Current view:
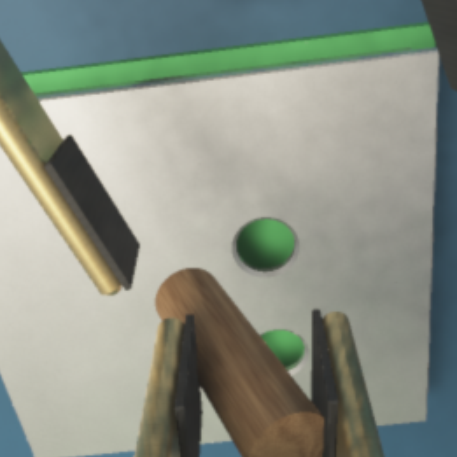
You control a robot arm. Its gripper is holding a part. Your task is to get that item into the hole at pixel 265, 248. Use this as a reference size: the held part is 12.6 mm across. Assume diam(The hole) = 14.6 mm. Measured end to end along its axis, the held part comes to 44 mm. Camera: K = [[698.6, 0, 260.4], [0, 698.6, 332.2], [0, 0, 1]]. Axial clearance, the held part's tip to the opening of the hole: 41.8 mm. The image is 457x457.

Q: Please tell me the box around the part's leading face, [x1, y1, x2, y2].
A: [155, 267, 219, 327]
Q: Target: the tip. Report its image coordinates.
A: [187, 298]
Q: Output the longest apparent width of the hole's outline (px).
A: 59 px
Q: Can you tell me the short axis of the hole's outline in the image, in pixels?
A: 52 px
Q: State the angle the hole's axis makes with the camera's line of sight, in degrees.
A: 28.2 deg
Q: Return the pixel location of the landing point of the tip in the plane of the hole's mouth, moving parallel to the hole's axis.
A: [197, 202]
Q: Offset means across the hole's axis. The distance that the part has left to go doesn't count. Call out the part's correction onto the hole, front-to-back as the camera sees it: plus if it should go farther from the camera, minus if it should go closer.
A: +11.7 mm
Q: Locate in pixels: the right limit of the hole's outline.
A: [295, 248]
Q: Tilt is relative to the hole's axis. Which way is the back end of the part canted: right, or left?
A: It's canted right.
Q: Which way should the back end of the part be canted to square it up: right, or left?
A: It should be canted left.
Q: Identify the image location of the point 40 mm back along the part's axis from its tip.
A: [278, 431]
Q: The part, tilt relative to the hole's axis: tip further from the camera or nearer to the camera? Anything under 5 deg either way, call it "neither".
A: neither
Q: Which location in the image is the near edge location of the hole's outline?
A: [266, 221]
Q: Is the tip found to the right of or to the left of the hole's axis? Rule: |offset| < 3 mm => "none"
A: Left
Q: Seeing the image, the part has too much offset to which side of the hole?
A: The left
